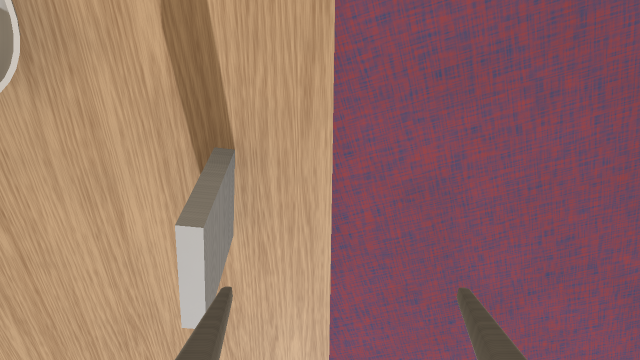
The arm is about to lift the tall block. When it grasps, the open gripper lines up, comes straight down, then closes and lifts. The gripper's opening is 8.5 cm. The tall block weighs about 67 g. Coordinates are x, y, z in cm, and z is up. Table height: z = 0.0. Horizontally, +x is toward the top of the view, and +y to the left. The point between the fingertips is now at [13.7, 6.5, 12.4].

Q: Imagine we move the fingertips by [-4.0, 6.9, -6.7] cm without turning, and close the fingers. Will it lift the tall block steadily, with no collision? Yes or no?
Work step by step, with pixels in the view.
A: Open fingertips: [139, 258] and [290, 259]
Their height above the table: 5.8 cm
Way in: clear.
The fingers overlap it by 2.6 cm from their tips.
Width at the pads: 1.5 cm
Once gripped, the pads press on it head-on.
Weight: about 67 g
Center of mass: [210, 231], 0.7 cm horizontally from the middle of where it's gripped
The pads can hold that.
Answer: Yes
